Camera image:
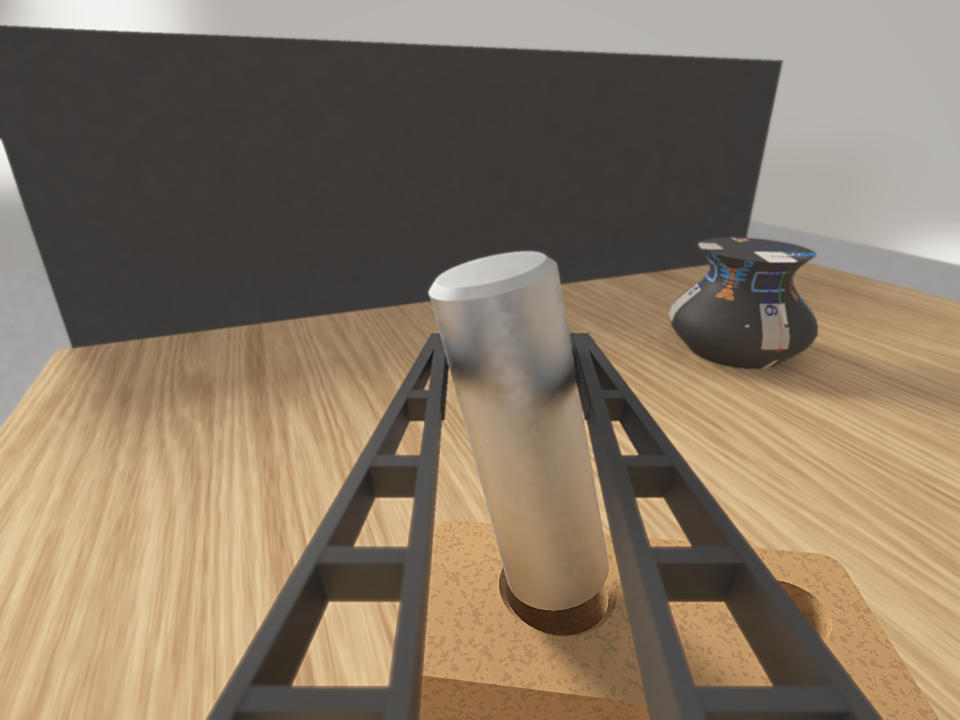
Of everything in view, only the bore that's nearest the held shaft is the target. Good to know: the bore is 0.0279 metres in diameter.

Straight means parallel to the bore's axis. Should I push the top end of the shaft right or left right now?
Right

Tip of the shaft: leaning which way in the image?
Right
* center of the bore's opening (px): [557, 585]
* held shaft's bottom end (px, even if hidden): [557, 573]
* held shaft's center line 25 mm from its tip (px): [541, 499]
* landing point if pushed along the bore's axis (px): [556, 585]
